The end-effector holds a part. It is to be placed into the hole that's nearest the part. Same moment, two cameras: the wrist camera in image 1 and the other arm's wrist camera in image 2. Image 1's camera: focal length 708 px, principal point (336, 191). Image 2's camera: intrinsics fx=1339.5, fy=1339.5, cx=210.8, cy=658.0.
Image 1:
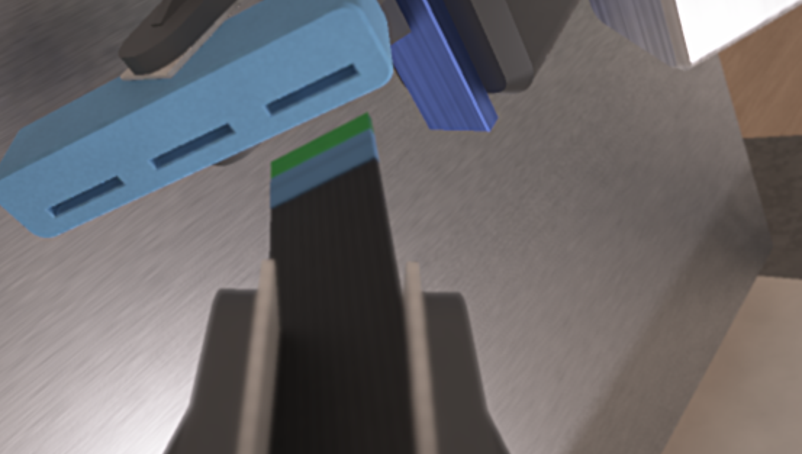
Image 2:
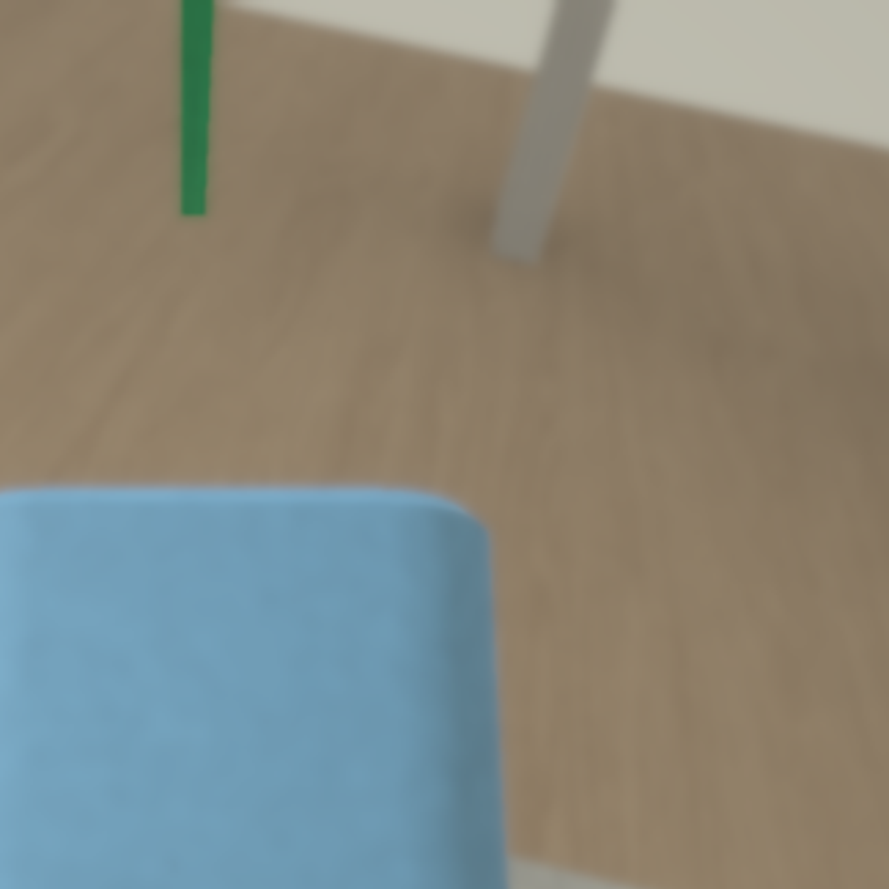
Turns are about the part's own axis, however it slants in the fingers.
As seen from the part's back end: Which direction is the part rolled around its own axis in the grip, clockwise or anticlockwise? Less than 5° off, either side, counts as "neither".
anticlockwise

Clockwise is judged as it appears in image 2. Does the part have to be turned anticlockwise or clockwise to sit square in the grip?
anticlockwise

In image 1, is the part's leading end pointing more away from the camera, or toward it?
away

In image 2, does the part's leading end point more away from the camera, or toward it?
toward

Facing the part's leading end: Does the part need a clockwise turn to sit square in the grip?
no
